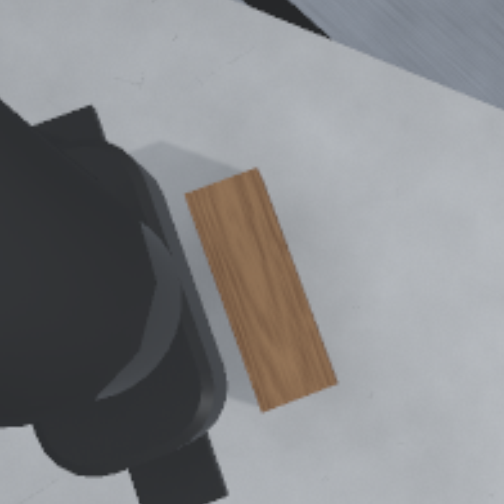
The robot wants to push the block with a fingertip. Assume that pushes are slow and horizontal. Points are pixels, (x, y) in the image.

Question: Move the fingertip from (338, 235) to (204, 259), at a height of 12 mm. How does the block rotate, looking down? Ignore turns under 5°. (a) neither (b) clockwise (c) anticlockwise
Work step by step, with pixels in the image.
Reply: In the image, it goes mostly left.
The center of mass is at (262, 289).
The push's line passes above the center of mass.
Pushing left, above the center of mass, turns it counterclockwise.
Answer: c
